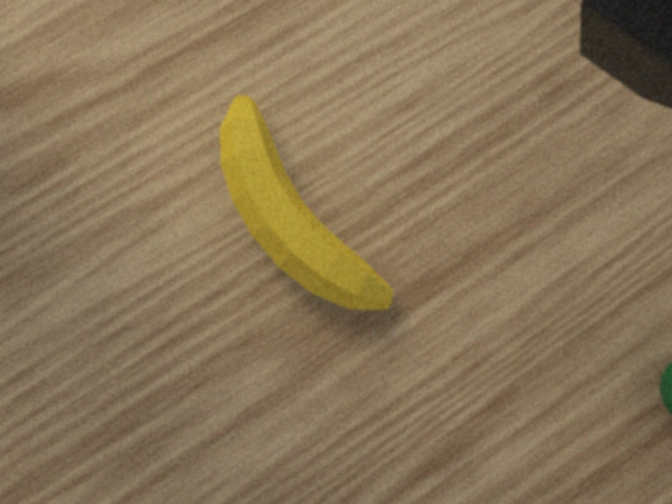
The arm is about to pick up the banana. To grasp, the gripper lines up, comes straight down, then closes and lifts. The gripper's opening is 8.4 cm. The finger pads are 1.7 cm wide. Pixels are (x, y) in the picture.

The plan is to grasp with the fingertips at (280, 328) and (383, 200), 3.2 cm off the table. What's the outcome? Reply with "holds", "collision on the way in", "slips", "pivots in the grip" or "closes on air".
closes on air
